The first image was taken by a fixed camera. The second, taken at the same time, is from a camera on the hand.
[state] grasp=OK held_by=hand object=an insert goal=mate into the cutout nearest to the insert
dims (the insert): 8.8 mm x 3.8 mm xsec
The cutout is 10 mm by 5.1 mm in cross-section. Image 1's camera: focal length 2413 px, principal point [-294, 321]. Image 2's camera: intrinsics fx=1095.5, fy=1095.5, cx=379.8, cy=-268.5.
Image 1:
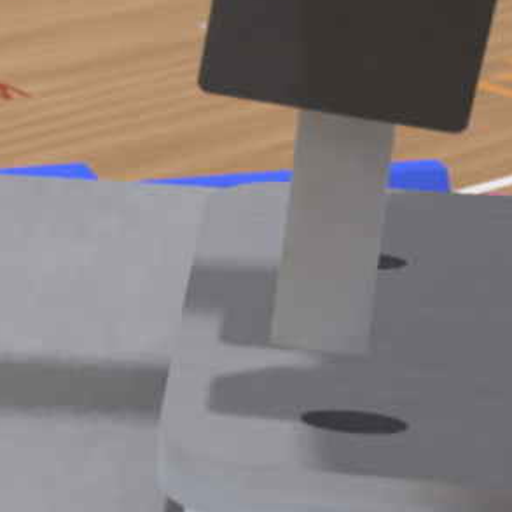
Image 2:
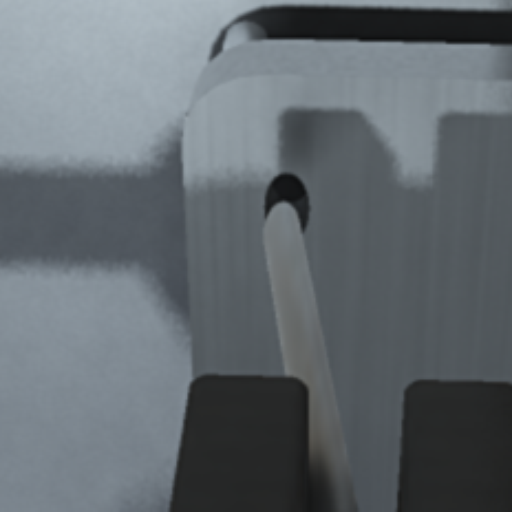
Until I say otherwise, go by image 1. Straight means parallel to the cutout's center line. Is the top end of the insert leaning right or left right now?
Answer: Right
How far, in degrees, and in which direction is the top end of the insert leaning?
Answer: 2.4° to the right
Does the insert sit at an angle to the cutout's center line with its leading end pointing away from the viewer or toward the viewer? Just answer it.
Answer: Toward
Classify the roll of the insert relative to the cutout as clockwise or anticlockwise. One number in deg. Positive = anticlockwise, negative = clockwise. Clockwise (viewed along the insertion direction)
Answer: 0.0
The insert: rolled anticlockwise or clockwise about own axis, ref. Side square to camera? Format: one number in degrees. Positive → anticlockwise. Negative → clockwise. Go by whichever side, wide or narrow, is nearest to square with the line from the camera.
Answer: 0.8
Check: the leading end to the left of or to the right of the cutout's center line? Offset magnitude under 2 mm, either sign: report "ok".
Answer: Left
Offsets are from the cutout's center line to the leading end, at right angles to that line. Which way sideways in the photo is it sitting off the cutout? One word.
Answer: left
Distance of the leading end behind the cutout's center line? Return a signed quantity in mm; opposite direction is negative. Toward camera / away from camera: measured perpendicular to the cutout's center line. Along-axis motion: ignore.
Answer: 0
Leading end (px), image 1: [318, 347]
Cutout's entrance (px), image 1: [354, 422]
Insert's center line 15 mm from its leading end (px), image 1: [338, 189]
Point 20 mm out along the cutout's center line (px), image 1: [371, 224]
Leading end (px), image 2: [281, 233]
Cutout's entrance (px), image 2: [286, 208]
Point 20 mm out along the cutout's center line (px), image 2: [269, 370]
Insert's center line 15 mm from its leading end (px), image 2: [306, 365]
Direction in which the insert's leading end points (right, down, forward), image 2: [-0.23, -0.39, 0.89]
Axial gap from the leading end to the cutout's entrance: 7 mm
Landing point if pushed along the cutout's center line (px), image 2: [287, 181]
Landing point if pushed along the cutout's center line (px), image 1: [312, 418]
